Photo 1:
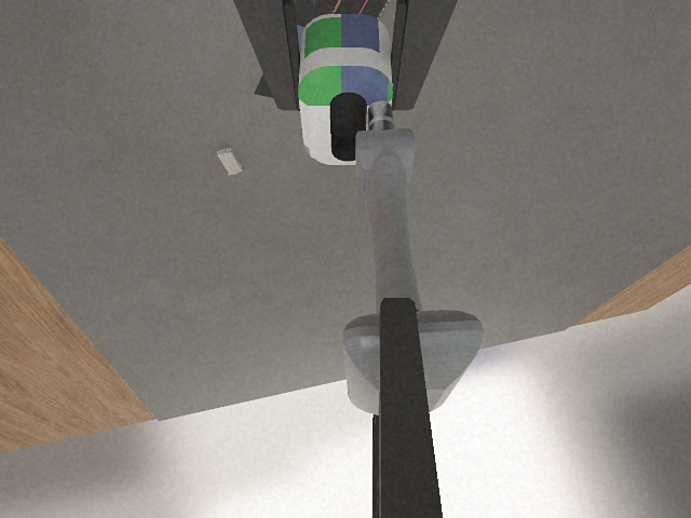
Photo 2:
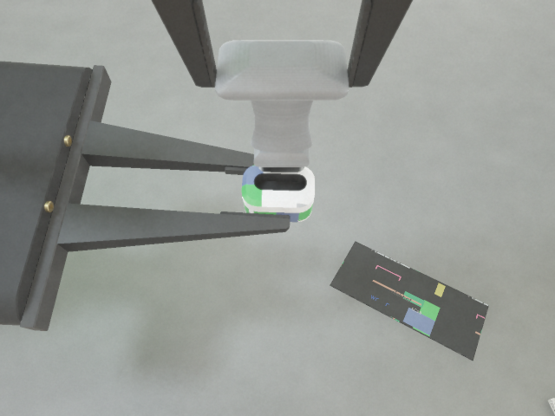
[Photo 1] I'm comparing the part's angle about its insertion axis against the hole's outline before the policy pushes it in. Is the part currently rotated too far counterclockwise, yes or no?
Yes.
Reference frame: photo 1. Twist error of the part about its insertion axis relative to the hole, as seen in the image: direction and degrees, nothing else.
counterclockwise 1.6°
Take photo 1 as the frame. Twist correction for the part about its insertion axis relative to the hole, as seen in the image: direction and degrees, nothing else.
clockwise 1.6°
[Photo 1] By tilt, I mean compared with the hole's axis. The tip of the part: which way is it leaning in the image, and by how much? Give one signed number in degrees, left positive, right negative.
2.9°
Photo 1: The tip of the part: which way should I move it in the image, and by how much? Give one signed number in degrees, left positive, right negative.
-2.9°
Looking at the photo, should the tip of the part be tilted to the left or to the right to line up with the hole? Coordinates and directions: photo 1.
To the right.
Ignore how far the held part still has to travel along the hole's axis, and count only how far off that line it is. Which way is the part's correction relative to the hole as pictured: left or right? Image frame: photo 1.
Left
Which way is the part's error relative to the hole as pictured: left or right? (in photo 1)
Right
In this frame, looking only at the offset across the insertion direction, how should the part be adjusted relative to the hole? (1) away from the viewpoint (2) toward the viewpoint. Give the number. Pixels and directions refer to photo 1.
2
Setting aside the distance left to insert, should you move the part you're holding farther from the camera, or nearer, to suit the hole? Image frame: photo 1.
Nearer
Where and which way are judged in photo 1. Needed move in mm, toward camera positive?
1 mm
